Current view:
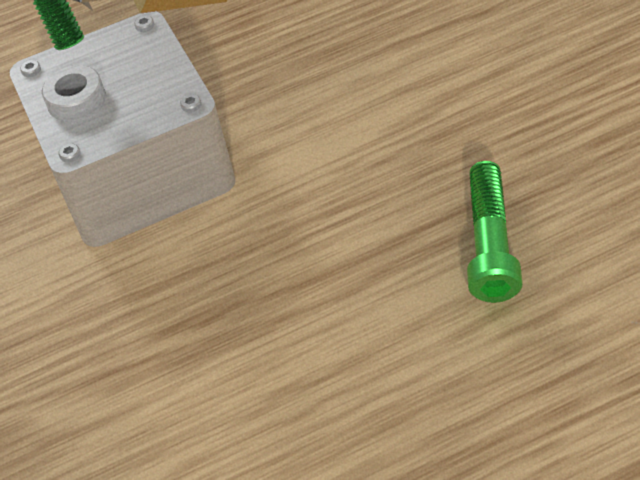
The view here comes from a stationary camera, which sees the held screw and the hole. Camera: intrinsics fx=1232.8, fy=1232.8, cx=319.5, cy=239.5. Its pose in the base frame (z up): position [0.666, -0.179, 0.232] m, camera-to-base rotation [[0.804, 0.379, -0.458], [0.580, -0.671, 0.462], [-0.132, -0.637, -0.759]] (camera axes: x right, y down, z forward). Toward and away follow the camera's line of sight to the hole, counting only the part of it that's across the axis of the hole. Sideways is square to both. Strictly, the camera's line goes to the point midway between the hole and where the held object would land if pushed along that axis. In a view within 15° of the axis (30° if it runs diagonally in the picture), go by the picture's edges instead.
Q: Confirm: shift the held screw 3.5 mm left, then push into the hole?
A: No. Tilt the held screw's tail end 5° right and 22° to the near side, pivoting on its tip. Then make that move, and push it straight in.

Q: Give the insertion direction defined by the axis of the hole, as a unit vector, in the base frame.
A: [0.00, 0.00, -1.00]

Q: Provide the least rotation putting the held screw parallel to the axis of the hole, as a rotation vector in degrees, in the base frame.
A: [8, 21, 0]

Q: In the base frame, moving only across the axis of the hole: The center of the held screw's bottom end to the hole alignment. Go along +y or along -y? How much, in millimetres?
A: -y, 3.1 mm

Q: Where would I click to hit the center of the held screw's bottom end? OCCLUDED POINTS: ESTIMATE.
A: (70, 43)

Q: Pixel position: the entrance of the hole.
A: (70, 84)

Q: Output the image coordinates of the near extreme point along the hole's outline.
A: (74, 95)

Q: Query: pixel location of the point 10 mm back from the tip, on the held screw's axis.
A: (52, 5)

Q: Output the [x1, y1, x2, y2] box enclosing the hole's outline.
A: [54, 73, 87, 96]

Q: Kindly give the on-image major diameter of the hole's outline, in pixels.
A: 34 px

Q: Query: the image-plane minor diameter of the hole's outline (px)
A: 22 px

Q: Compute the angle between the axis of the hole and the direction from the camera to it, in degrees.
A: 51°

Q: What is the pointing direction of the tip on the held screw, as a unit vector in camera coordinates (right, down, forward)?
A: [0.33, 0.81, 0.48]

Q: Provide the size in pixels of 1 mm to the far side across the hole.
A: 2.6

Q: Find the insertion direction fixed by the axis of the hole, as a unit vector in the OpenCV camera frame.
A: [0.13, 0.64, 0.76]

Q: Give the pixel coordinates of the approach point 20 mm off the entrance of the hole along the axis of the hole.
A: (46, 22)

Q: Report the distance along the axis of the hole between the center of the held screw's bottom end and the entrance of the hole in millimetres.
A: 11.8 mm

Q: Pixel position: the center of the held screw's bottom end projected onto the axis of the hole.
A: (56, 48)

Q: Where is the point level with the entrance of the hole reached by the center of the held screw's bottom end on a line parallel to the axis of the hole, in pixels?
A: (83, 79)

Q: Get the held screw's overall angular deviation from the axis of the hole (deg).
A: 22°
